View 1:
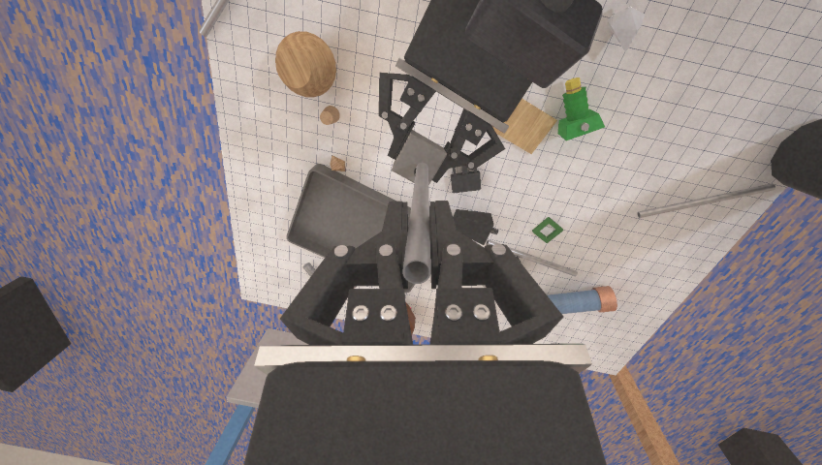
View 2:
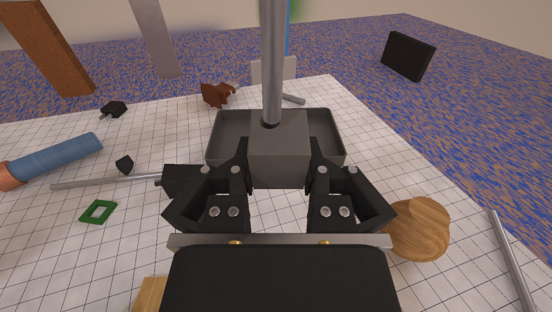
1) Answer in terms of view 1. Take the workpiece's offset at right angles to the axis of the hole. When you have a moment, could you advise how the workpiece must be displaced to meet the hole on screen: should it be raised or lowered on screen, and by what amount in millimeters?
Lowered, 4.2 mm
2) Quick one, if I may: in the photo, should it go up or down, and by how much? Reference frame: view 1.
Down, 4.2 mm
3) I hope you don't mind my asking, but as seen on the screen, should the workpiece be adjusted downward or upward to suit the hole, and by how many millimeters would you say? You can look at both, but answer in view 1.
Downward, 4.2 mm
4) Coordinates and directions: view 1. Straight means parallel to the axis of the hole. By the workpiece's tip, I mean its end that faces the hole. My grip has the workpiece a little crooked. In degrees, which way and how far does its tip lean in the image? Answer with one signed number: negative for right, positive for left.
-2°
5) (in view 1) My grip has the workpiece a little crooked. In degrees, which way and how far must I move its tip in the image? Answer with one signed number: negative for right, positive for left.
2°
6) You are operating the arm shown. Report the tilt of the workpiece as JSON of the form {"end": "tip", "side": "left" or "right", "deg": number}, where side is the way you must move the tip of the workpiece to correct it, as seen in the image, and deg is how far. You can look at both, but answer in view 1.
{"end": "tip", "side": "left", "deg": 2}
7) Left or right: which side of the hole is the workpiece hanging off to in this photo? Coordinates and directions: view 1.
right
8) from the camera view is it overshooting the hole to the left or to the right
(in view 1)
to the right
